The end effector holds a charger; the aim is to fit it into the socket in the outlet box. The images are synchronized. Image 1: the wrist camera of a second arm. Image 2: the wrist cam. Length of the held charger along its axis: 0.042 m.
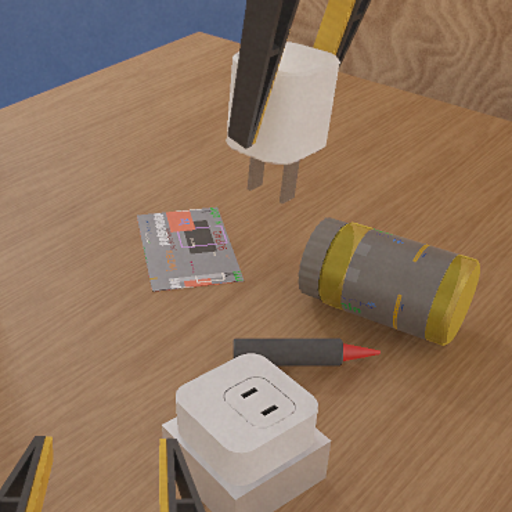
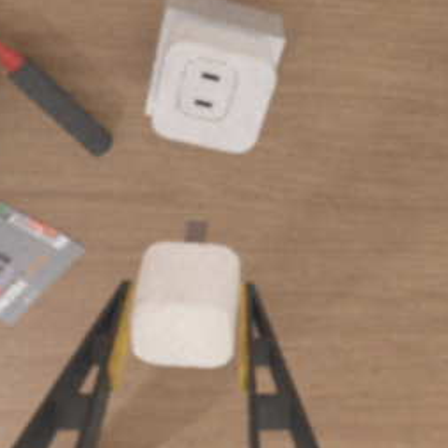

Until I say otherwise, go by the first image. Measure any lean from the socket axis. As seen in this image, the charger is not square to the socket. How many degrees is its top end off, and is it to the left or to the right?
3.9 degrees, to the right

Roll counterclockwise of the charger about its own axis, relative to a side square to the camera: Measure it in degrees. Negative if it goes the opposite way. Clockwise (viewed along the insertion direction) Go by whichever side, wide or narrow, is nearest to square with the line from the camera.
-33.0

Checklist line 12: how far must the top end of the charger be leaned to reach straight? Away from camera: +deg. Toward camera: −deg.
-3.9°

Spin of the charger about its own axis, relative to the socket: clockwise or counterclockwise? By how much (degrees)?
counterclockwise, 13.4°

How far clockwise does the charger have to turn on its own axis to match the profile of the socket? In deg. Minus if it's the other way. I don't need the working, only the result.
+13.4

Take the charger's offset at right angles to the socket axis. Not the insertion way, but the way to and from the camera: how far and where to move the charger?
2.6 mm closer to the camera

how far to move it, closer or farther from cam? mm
closer, 2.6 mm
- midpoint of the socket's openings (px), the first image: (259, 401)
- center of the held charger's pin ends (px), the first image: (270, 194)
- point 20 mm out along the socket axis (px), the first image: (261, 364)
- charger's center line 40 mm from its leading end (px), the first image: (286, 62)
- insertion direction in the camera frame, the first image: [0.01, 0.72, 0.70]
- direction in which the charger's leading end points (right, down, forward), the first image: [-0.06, 0.76, 0.65]
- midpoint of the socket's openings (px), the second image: (207, 90)
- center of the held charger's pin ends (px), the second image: (198, 237)
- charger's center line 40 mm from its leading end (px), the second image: (182, 334)
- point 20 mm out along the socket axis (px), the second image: (206, 116)
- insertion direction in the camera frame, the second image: [-0.08, -0.68, 0.73]
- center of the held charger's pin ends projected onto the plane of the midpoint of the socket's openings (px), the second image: (201, 92)
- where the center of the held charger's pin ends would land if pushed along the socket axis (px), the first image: (260, 397)

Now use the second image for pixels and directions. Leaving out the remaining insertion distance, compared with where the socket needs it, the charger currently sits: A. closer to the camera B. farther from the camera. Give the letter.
B

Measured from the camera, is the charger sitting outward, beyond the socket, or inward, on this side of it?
Outward
